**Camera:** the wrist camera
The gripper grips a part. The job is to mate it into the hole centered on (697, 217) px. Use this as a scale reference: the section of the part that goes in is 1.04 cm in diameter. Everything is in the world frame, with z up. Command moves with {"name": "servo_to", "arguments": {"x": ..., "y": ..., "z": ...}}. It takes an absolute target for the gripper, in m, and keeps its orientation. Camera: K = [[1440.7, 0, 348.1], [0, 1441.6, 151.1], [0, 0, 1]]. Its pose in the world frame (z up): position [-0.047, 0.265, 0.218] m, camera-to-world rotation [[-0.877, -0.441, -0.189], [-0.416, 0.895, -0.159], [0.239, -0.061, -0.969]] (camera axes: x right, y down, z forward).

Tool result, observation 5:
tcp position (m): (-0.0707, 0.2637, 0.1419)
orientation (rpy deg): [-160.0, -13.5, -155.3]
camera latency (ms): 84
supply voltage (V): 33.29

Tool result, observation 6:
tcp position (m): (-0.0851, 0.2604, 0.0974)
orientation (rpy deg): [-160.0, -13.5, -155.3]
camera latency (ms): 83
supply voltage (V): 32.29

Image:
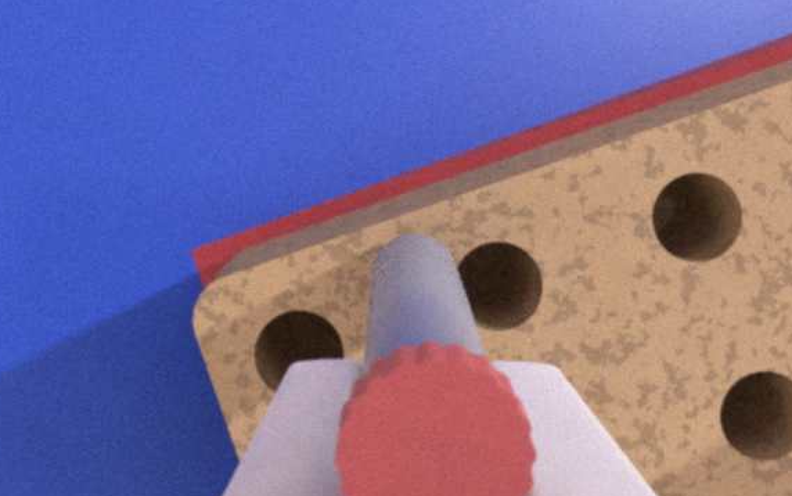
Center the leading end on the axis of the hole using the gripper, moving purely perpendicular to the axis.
{"name": "servo_to", "arguments": {"x": -0.1127, "y": 0.2397, "z": 0.1065}}
